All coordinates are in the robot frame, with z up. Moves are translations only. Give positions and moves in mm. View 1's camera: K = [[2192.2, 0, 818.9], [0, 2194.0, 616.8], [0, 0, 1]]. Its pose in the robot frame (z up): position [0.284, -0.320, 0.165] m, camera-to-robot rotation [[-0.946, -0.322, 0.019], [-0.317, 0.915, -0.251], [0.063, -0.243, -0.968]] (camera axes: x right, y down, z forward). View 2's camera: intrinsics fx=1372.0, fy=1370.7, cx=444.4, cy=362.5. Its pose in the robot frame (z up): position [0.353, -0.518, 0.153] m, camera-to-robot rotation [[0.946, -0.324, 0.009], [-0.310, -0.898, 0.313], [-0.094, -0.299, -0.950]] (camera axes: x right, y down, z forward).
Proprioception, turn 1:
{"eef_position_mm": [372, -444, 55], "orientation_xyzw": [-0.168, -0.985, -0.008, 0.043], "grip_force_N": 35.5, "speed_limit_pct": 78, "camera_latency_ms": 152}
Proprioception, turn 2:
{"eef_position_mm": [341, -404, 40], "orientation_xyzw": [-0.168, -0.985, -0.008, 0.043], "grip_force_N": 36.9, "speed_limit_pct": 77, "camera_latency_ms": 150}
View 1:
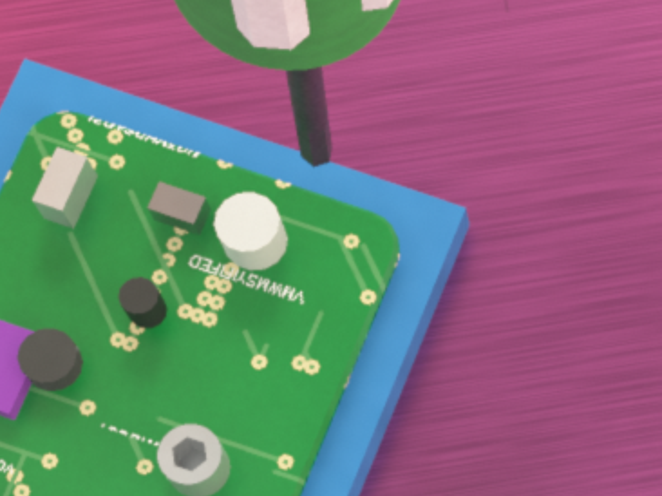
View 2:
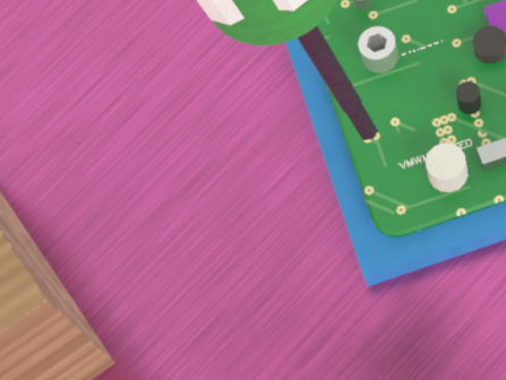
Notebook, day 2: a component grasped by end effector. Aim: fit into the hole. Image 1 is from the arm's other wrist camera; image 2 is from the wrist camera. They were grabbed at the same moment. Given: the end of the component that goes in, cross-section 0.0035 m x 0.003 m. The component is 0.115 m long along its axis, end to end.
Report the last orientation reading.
[-0.168, -0.985, -0.008, 0.043]
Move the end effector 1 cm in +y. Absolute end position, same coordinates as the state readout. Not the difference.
[341, -394, 40]
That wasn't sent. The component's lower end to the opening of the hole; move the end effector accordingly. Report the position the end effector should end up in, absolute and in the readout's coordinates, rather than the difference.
[348, -374, 16]
